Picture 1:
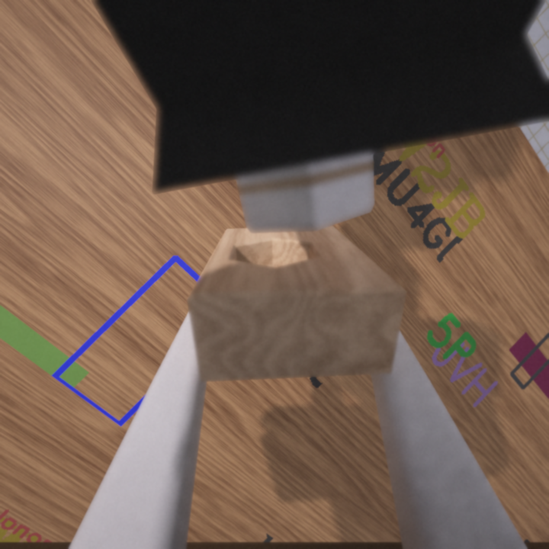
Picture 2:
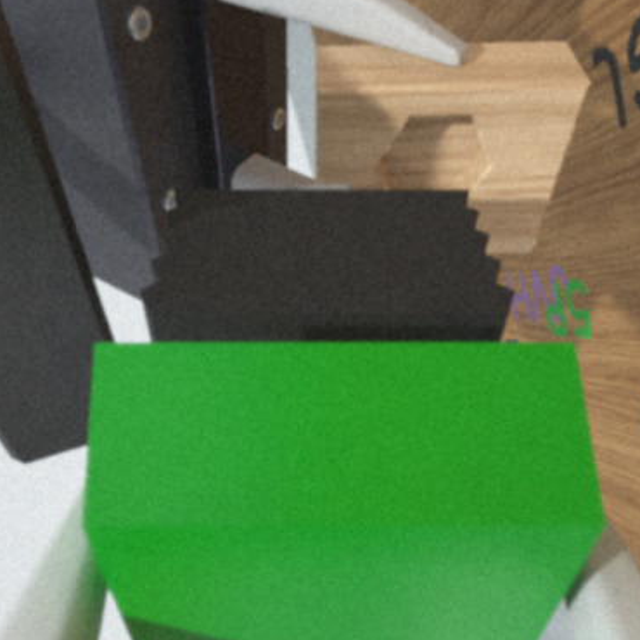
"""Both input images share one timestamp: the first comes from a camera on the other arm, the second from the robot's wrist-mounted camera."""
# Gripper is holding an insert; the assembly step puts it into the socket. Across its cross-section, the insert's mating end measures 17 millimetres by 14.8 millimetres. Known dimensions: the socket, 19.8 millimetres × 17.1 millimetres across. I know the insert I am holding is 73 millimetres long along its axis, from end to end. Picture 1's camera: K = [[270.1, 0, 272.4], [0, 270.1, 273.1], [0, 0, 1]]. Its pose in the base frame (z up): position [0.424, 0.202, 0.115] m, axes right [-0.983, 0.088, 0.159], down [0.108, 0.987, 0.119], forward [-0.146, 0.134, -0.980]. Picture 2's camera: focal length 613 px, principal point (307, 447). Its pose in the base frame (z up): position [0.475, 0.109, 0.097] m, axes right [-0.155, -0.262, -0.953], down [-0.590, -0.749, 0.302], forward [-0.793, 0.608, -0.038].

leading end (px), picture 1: (305, 215)
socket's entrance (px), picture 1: (273, 250)
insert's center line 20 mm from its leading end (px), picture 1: (281, 22)
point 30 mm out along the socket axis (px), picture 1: (269, 83)
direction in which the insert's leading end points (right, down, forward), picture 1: [0.17, 0.91, 0.38]
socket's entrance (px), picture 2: (433, 167)
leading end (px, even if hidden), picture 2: (320, 225)
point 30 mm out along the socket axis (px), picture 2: (460, 279)
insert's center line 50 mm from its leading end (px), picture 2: (329, 430)
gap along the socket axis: 10.8 mm
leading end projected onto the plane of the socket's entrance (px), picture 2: (318, 189)
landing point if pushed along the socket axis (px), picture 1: (304, 290)
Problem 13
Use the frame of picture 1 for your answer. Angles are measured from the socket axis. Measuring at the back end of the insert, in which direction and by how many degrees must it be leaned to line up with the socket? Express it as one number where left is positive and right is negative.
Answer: -8°
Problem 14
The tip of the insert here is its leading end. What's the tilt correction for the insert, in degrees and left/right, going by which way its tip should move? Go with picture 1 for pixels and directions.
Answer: 8° left
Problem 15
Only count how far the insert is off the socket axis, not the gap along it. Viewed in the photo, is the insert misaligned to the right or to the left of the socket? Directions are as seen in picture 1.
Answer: Right
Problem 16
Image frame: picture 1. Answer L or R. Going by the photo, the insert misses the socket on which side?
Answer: R
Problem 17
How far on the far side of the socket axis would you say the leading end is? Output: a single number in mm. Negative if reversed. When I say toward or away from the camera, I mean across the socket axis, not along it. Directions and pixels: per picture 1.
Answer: -19.8
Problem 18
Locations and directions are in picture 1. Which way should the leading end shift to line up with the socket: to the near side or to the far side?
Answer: far side
